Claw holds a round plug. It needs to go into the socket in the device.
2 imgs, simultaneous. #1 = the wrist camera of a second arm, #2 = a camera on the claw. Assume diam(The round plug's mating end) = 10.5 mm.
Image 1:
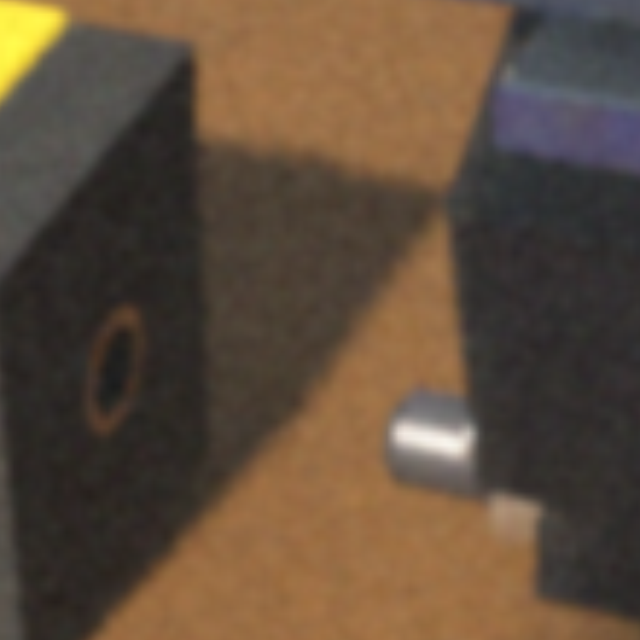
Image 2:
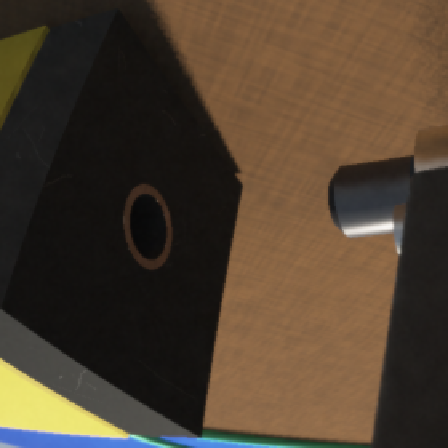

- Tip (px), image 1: [395, 433]
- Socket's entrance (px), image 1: [115, 370]
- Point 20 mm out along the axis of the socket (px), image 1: [281, 407]
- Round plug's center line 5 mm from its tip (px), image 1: [439, 443]
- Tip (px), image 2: [336, 203]
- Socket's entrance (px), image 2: [148, 226]
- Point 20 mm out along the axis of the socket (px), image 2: [256, 213]
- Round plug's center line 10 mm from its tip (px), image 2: [402, 194]
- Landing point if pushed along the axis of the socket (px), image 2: [148, 226]
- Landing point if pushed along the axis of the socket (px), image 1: [115, 370]
